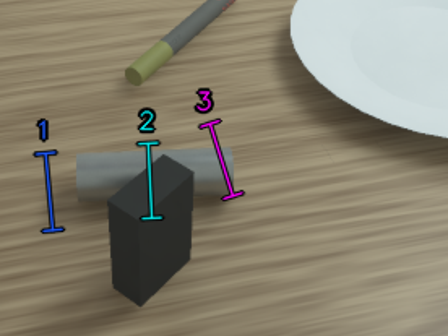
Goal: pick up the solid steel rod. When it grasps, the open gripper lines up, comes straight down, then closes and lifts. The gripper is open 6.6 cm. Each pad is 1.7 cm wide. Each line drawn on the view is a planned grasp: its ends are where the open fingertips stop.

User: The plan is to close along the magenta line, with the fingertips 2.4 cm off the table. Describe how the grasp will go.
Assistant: It slips out of the fingers as they lift.
